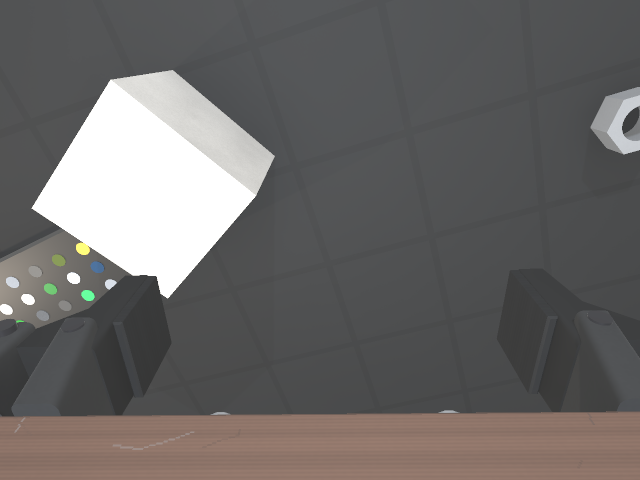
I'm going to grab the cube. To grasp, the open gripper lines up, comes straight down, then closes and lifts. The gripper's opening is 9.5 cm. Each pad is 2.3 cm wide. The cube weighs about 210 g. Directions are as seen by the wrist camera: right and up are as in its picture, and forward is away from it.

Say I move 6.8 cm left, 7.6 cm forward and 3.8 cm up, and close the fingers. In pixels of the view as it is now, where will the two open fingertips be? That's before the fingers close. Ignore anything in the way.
(80, 201) and (282, 196)

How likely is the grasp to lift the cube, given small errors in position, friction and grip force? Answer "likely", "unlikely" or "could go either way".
likely

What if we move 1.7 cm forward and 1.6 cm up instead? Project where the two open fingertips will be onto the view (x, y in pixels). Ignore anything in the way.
(184, 253) and (479, 248)

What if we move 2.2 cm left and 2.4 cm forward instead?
(127, 298) and (406, 294)
